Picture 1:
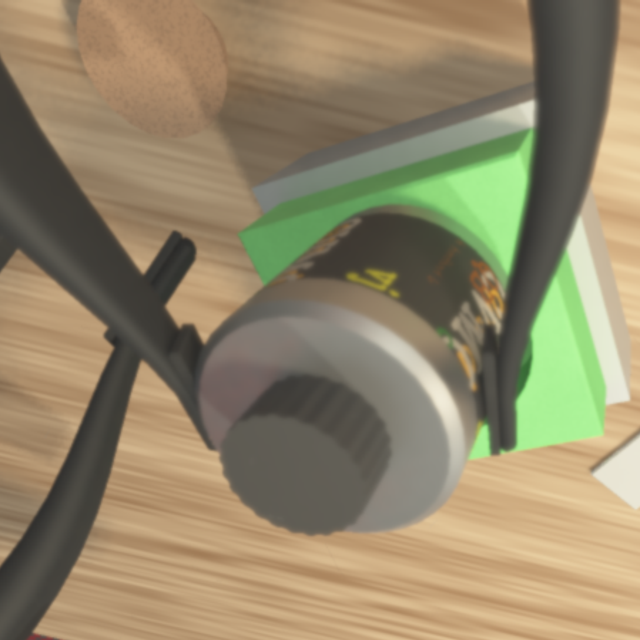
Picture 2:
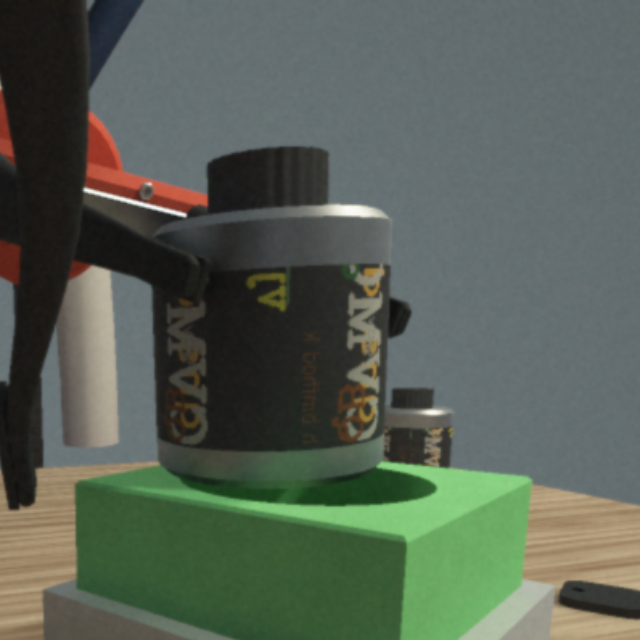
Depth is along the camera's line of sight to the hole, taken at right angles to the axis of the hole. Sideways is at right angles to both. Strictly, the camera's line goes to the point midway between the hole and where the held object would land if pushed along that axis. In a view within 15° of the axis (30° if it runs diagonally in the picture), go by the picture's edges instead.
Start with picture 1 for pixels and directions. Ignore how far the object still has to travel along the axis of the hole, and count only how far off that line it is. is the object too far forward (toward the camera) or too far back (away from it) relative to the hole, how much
too far forward, 8.7 mm
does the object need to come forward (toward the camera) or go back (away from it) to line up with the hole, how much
back, 8.7 mm
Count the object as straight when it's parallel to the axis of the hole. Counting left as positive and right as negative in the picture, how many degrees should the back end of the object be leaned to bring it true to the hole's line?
-2°
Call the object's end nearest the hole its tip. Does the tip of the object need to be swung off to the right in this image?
No.
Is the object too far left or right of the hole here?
left
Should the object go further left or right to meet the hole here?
right
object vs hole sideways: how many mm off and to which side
6.1 mm, left
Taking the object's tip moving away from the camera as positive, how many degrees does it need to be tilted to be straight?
3°
